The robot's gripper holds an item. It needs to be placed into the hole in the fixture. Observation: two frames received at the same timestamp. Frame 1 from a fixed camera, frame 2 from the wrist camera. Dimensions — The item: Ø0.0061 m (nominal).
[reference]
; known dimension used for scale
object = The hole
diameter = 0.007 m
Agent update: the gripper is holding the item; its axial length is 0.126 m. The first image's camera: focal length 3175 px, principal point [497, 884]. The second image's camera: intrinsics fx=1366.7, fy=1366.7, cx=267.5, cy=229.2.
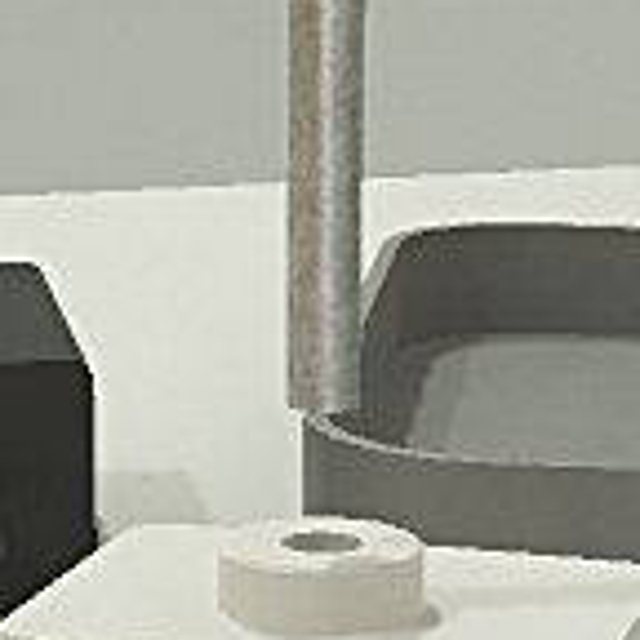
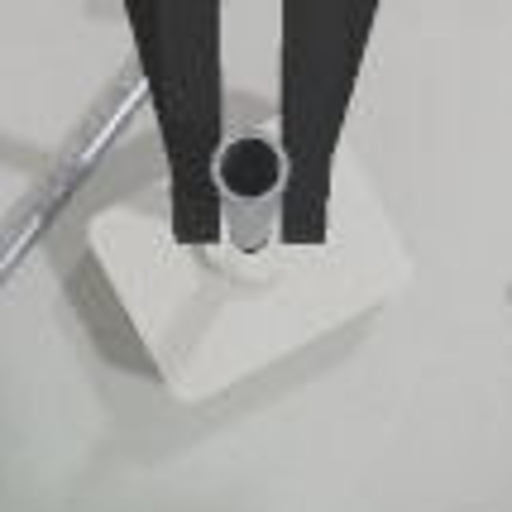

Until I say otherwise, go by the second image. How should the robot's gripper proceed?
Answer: It's lined up and straight, so slide it straight in.
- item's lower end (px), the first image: [323, 404]
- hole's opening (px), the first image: [322, 542]
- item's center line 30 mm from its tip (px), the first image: [326, 30]
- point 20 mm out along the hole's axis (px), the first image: [324, 304]
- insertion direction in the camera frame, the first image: [-0.03, 0.93, 0.36]
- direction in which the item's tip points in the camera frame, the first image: [-0.03, 0.93, 0.36]
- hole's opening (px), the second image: [249, 233]
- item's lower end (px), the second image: [249, 231]
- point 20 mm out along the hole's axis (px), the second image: [249, 229]
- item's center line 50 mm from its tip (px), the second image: [249, 216]
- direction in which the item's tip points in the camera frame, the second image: [-0.01, 0.04, 1.00]
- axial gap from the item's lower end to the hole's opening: 11.7 mm
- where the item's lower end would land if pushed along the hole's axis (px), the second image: [249, 233]
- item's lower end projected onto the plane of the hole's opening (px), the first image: [322, 542]
